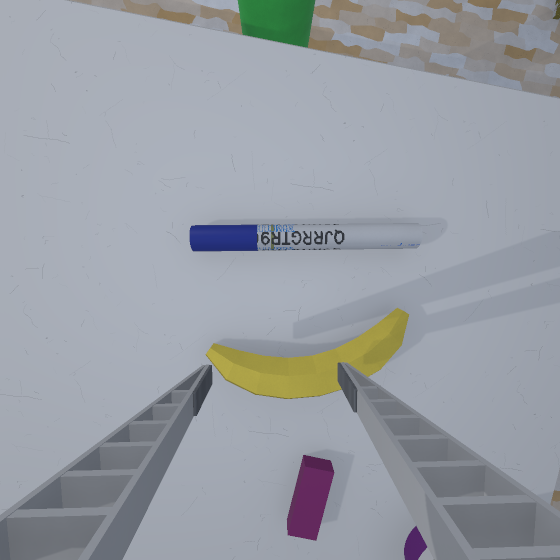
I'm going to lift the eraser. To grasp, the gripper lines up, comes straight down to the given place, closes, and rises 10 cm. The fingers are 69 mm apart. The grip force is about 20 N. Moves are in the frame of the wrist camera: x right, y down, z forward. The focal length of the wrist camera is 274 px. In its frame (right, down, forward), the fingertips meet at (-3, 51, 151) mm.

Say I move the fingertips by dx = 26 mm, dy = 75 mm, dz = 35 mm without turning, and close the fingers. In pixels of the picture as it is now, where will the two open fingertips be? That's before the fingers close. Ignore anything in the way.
(264, 467) and (365, 464)

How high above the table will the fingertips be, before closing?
7 mm

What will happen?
It's held firmly, and lifts cleanly.
